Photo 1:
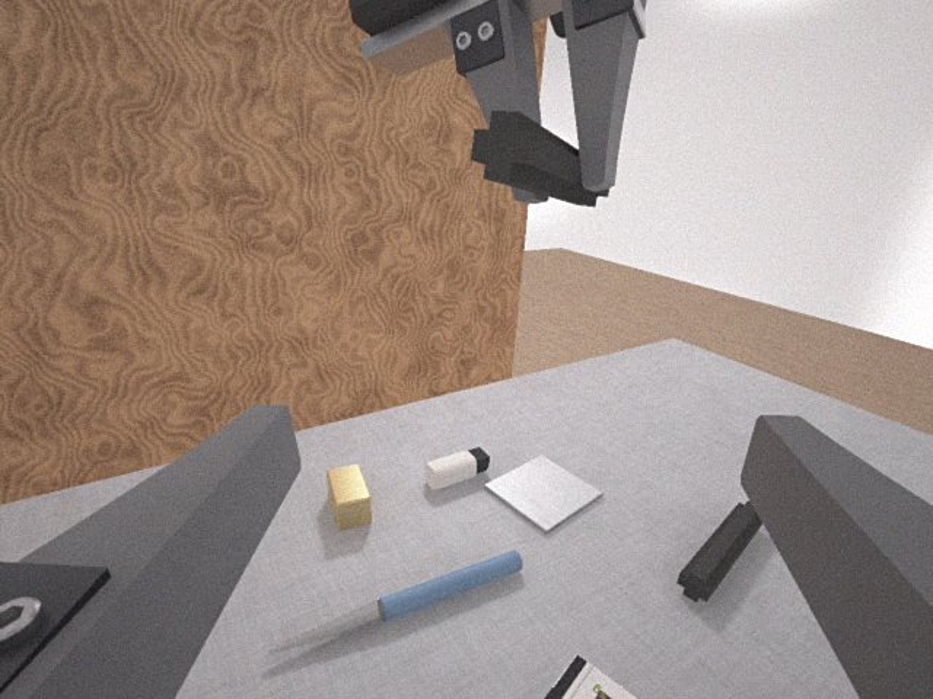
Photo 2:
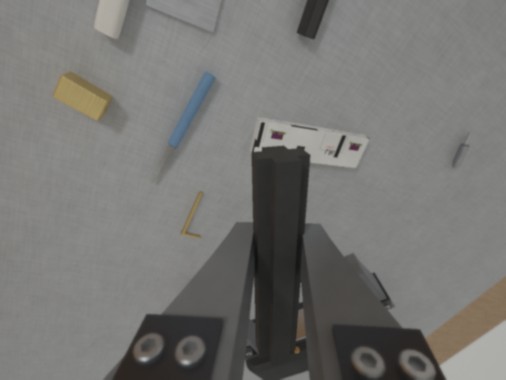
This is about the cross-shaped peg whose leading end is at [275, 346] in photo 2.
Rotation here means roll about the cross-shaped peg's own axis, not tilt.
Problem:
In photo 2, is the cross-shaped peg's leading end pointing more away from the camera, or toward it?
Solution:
Away

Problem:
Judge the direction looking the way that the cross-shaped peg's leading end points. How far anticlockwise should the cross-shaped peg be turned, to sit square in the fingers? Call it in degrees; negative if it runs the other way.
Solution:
-17

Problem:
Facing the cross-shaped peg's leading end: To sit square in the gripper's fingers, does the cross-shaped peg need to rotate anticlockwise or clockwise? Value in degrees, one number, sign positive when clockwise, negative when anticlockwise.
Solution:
-17
